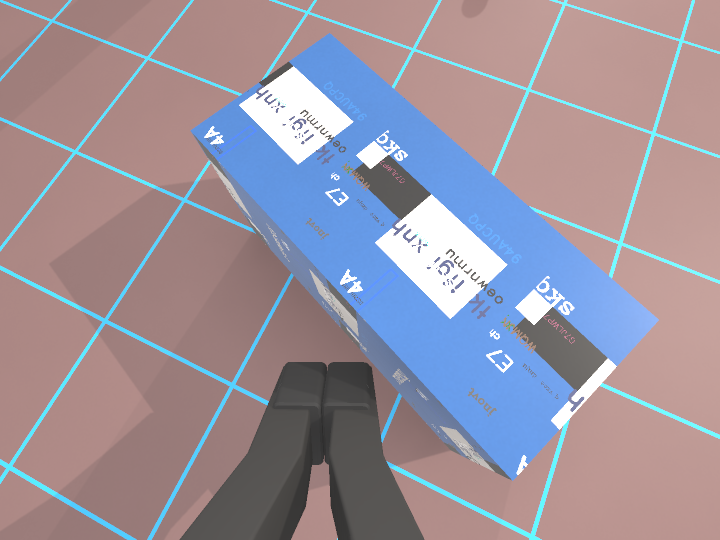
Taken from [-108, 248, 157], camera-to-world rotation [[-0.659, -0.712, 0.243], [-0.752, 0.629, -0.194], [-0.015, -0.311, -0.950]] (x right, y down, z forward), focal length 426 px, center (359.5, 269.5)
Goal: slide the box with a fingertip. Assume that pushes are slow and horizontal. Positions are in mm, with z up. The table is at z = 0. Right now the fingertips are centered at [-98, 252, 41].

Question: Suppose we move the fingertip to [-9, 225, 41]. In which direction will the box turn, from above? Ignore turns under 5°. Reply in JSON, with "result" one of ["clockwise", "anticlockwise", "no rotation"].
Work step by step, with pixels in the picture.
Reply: The push goes from [328, 390] to [218, 120].
In the picture, it goes mostly up.
The center of mass is at [396, 262]. Projected to the push's height, it's at [398, 252].
The push's line passes left of the center of mass.
Pushing up, left of the center of mass, turns it clockwise.
Answer: {"result": "clockwise"}

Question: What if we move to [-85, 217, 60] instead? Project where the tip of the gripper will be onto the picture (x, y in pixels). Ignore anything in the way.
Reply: [397, 248]

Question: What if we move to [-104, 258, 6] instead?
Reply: [335, 421]
